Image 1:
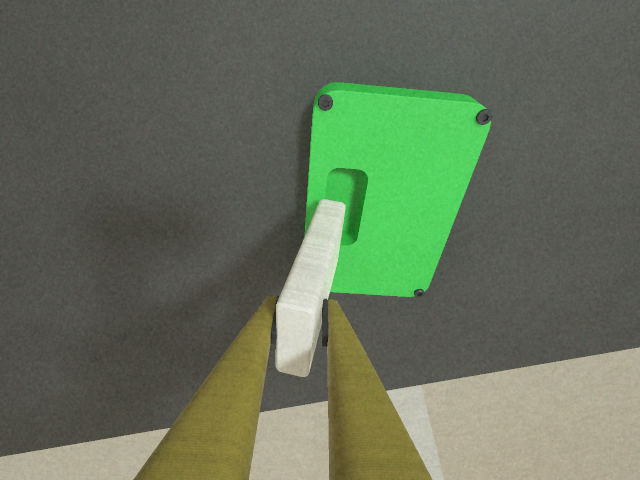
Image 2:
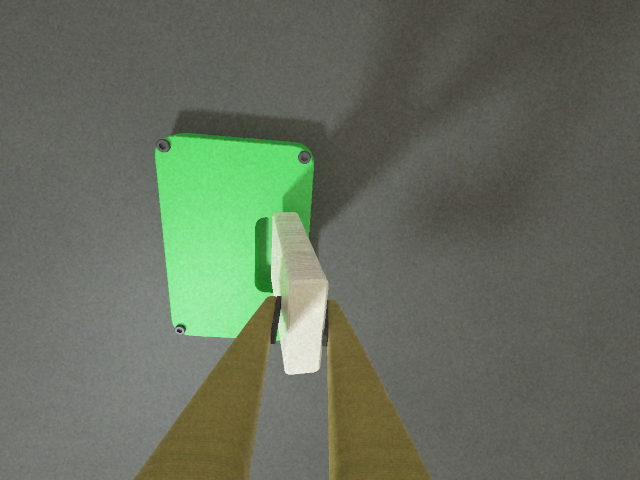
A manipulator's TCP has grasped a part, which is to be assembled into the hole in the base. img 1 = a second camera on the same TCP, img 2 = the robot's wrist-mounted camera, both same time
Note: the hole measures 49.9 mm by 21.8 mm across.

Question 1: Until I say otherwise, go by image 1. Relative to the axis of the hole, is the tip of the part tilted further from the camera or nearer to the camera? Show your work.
Tip at (329,232)
50 mm back along its center line: (308,297)
If it were straight, that would be at (330,300)
The difference has a component of 2.4 px nearer to the camera
At about 1.59 px/mm, that's 2.4 / 1.59 = 1.5 mm
Its tail end leans asin(1.5 / 50) = 2° that way, so its tip points further from the camera
=> Further
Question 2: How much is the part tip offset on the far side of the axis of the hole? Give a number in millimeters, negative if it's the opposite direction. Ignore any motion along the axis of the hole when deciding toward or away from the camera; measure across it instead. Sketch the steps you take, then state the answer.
Image 1: tip at (329,232), hole at (343,209)
Image 2: tip at (284,246), hole at (273,257)
Let g be the gap along the axis, d the offset away from image 1's camera, and s the offset to the right in image 1
s ≈ -8.4 mm
In image 1 it looks 11.9 mm out along the axis: 0.54 g + 0.84 d + 0.04 s = 11.9
In image 2 it looks -7.2 mm out along the axis: 0.45 g - 0.84 d + 0.32 s = -7.2
Solving: g = 7.8 mm, d = 9.6 mm
=> 9.6
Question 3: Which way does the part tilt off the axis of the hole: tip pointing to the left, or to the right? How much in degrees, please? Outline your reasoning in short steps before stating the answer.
Tip at (329,232)
50 mm back along its center line: (308,297)
If it were straight, that would be at (330,300)
The difference has a component of 22.0 px to the left
At about 2.29 px/mm, that's 22.0 / 2.29 = 9.6 mm
Its tail end leans asin(9.6 / 50) = 11° that way, so its tip points to the right
=> 11 deg right
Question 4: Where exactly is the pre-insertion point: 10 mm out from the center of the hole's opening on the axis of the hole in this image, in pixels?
(344,219)
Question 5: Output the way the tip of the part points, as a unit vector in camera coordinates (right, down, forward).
[0.19, -0.57, 0.80]
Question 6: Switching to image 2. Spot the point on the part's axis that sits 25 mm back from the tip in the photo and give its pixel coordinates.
(289,267)
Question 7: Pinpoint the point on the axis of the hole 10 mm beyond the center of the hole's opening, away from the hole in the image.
(271,264)
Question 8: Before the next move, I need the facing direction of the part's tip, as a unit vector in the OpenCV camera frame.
[-0.21, -0.38, 0.90]
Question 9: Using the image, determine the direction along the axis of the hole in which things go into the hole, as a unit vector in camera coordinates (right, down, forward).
[-0.02, -0.37, 0.93]
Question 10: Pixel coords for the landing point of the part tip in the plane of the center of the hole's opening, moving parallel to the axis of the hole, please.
(285,241)
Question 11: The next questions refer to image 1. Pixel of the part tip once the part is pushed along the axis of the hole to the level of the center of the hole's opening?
(329,224)
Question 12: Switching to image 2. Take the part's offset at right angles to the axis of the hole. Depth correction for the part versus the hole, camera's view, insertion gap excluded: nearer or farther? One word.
farther
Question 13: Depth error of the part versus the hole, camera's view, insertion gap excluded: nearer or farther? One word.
nearer
